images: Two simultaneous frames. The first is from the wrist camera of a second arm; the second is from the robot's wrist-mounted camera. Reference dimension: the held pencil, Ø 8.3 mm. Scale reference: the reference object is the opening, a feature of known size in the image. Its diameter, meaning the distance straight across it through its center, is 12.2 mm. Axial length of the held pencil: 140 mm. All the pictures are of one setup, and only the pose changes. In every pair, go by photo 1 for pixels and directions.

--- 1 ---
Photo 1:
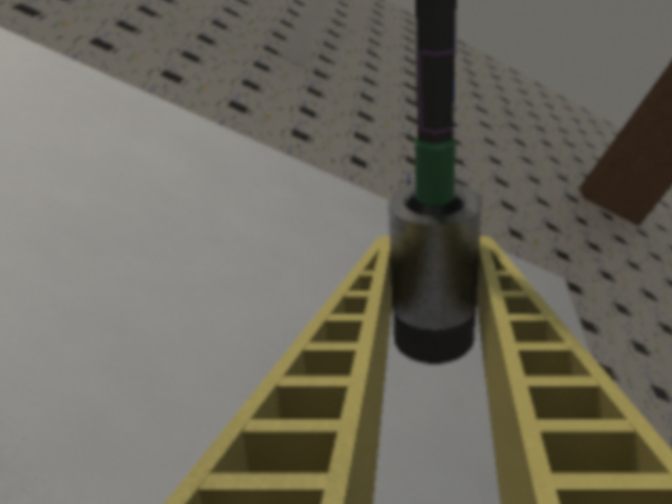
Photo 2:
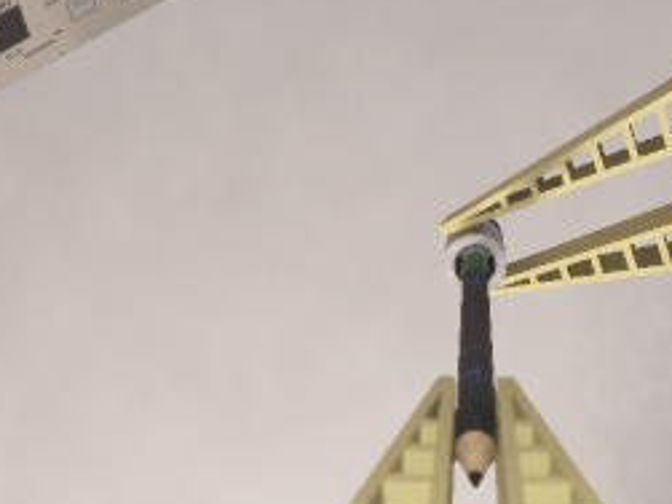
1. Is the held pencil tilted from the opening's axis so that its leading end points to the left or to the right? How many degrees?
0°
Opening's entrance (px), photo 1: (434, 201)
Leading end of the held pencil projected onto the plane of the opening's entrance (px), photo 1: (434, 201)

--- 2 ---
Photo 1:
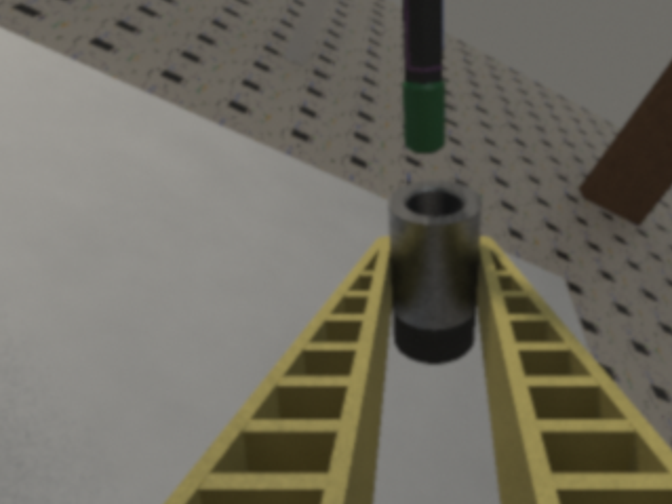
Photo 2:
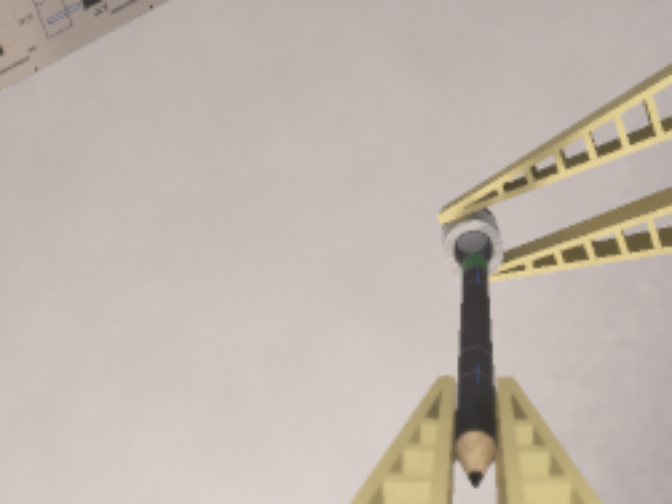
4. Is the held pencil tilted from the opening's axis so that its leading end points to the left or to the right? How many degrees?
0°
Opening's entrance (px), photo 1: (434, 201)
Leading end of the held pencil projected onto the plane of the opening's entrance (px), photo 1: (424, 199)

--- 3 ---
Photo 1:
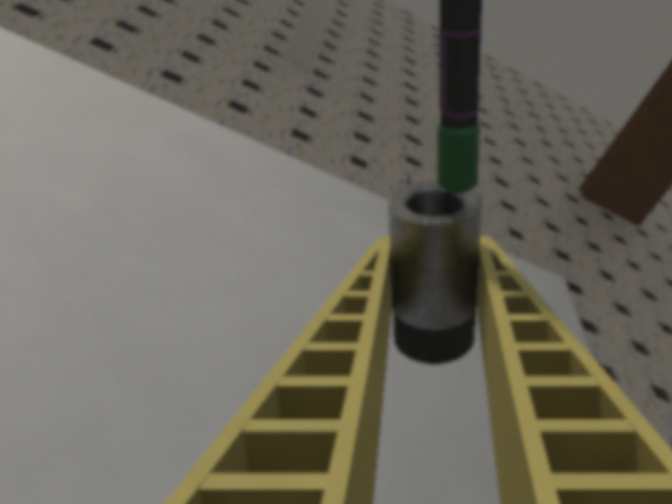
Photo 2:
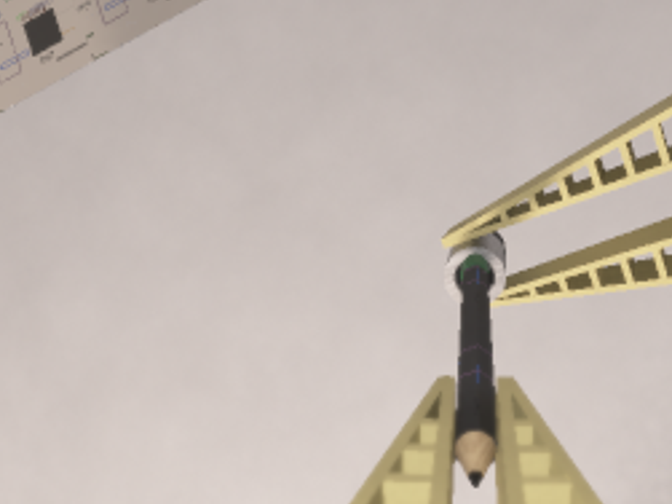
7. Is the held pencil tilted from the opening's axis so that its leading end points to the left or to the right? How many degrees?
1° right
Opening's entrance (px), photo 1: (434, 201)
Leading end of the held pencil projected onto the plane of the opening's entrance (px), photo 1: (457, 205)

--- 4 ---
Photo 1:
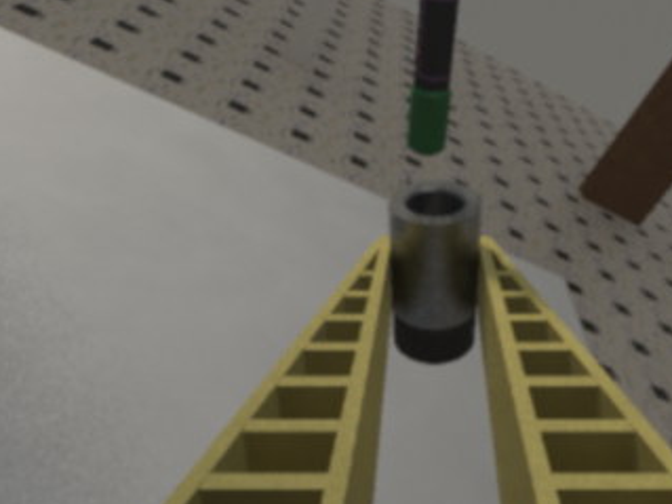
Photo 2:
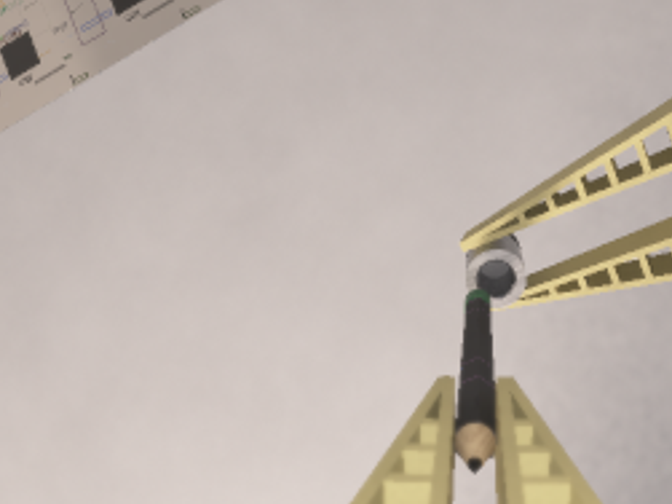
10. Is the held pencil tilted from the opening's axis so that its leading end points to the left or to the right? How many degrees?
5° left
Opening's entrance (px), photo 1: (434, 201)
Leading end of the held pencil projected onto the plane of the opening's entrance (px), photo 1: (425, 185)

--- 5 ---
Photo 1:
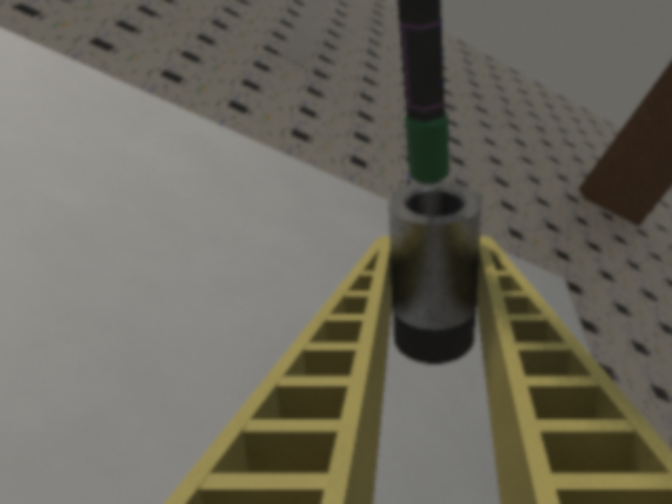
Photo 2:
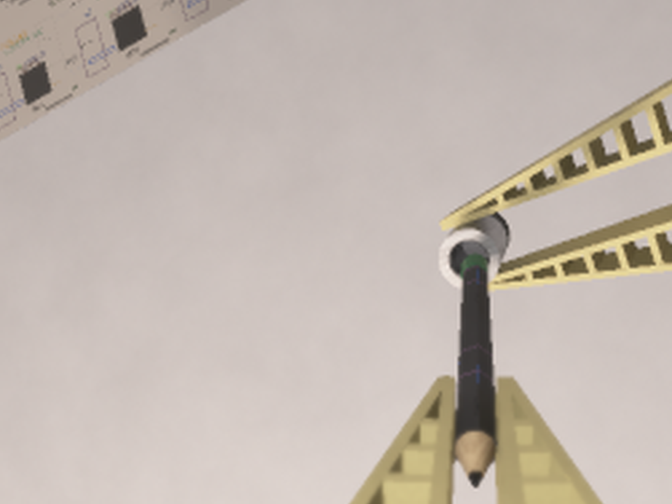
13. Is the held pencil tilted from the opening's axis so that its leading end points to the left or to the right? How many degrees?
3° right
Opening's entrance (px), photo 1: (434, 201)
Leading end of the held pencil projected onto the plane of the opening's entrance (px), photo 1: (429, 207)

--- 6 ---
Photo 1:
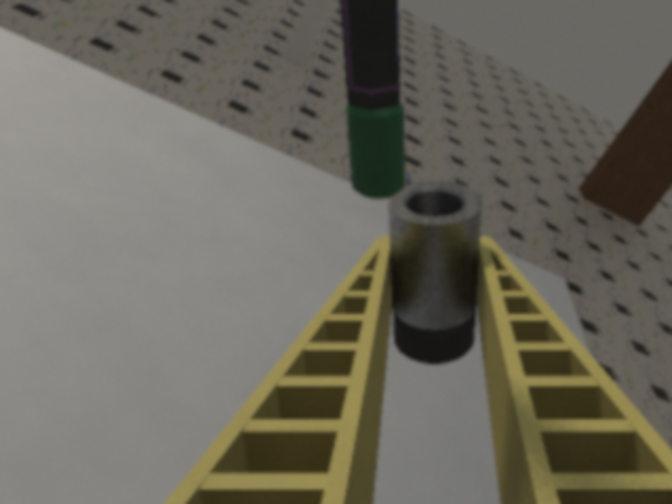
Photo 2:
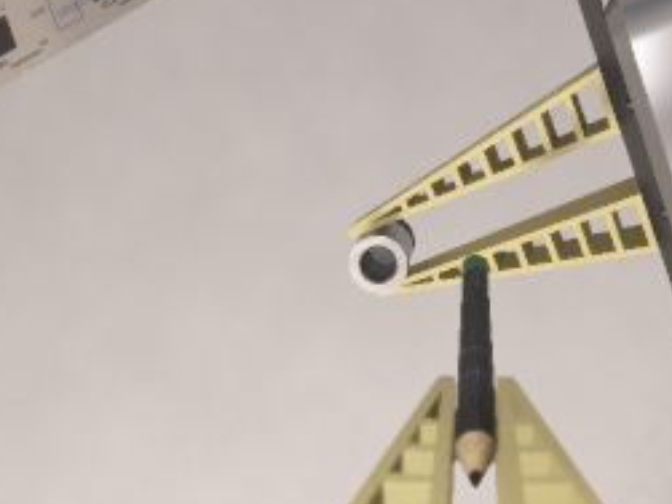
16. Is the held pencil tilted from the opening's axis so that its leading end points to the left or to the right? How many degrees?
0°
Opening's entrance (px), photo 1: (434, 201)
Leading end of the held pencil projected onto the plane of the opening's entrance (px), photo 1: (383, 289)
